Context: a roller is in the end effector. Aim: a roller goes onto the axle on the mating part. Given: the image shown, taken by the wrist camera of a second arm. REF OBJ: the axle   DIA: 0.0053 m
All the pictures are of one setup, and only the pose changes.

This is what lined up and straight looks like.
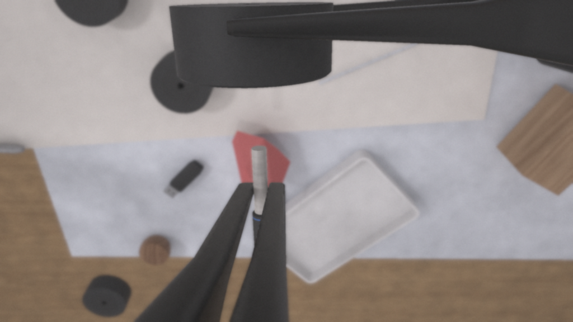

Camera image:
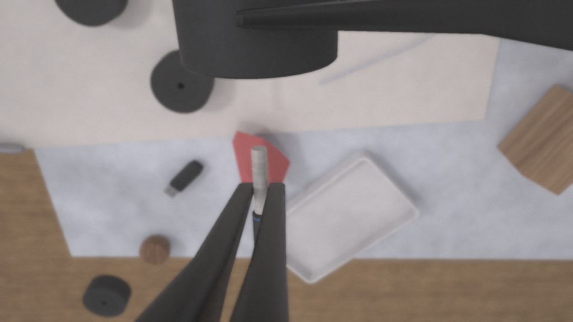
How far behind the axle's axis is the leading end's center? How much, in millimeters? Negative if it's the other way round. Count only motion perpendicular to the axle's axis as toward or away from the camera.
-0.2

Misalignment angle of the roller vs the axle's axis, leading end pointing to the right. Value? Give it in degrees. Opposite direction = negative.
+1.0

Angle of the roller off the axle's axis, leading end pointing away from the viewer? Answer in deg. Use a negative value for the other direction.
+4.9

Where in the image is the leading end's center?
(260, 58)

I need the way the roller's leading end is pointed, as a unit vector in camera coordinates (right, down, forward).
[0.03, 0.89, 0.46]

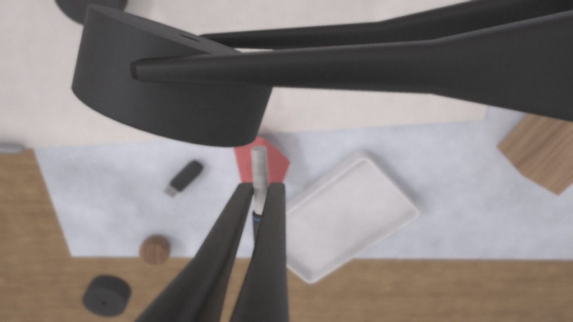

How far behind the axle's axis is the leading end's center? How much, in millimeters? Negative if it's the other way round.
-19.8

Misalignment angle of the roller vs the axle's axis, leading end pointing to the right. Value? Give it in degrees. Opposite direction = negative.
-21.2

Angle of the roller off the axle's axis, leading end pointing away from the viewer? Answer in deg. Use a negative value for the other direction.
-2.2

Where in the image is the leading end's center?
(169, 112)

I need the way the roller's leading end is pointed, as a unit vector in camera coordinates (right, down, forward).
[-0.33, 0.91, 0.26]

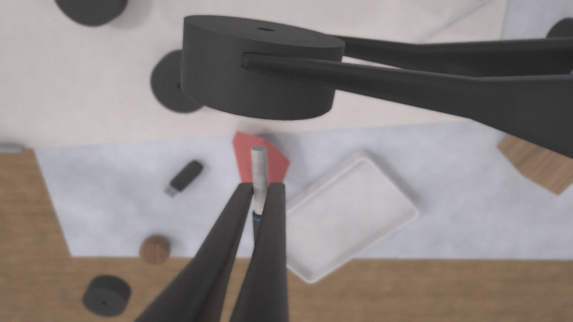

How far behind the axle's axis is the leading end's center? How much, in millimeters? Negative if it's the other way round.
-1.4

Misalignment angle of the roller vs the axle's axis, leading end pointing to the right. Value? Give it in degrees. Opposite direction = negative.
-9.6

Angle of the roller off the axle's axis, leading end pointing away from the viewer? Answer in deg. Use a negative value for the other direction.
+3.0

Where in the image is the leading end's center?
(257, 94)

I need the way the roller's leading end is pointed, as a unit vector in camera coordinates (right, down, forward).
[-0.15, 0.90, 0.41]

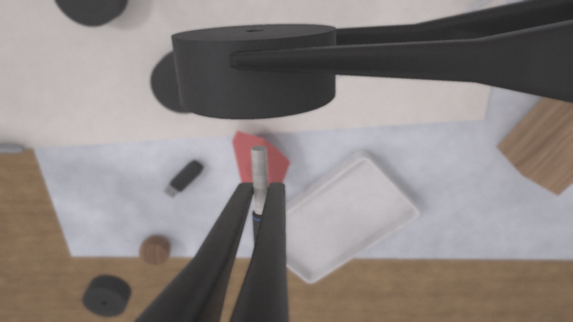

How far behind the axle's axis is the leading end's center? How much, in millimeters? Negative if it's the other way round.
-3.6

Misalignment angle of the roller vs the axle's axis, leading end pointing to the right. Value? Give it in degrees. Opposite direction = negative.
+1.3

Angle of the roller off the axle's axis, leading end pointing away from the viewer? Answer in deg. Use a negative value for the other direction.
+0.4

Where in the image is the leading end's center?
(258, 97)

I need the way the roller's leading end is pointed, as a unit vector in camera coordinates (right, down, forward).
[0.04, 0.92, 0.39]

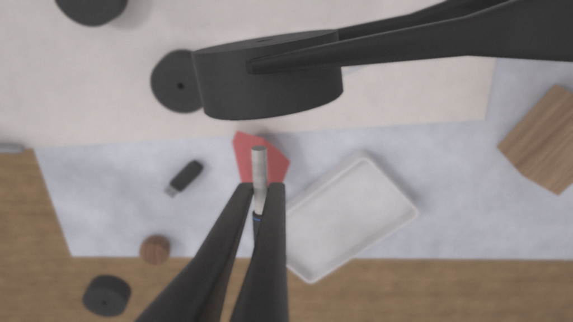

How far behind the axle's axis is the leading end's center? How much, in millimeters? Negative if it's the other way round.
+7.8

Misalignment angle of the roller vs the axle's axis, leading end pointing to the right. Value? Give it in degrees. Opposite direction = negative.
+7.2

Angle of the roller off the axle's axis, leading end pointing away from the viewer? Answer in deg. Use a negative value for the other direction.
-2.4

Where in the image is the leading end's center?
(273, 101)

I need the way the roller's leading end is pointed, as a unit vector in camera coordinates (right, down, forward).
[0.14, 0.93, 0.34]
